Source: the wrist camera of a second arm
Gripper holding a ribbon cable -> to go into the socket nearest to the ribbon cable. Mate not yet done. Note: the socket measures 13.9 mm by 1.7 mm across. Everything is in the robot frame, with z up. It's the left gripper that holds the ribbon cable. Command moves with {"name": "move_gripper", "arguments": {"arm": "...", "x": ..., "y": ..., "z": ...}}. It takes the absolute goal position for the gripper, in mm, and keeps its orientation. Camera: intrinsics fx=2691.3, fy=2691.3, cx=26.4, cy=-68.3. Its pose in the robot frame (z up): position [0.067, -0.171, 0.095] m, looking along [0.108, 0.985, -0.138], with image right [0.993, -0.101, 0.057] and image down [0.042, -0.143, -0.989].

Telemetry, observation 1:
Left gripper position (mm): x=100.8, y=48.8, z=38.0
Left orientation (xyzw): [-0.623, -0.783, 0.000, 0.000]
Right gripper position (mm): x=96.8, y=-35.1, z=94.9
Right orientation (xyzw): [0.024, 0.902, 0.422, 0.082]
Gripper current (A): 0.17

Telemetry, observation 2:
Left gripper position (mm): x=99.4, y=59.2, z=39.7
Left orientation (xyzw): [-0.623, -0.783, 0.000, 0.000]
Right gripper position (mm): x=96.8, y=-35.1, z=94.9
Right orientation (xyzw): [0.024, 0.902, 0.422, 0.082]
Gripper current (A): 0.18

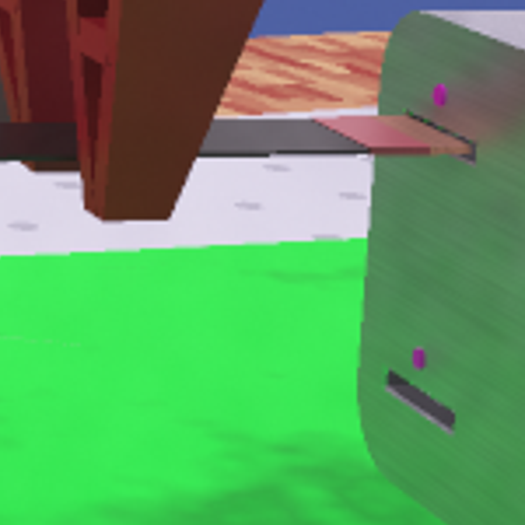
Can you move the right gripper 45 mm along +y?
{"name": "move_gripper", "arguments": {"arm": "right", "x": 96.8, "y": 9.9, "z": 94.9}}
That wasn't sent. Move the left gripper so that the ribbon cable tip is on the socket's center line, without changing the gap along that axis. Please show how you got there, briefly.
Now at x=99.4, y=59.2, z=39.7
Move by x=0.0, y=0.0, z=-0.3
x: 99.4 + 0.0 = 99.4
y: 59.2 + 0.0 = 59.2
z: 39.7 - 0.3 = 39.4
So: {"name": "move_gripper", "arguments": {"arm": "left", "x": 99.4, "y": 59.2, "z": 39.4}}
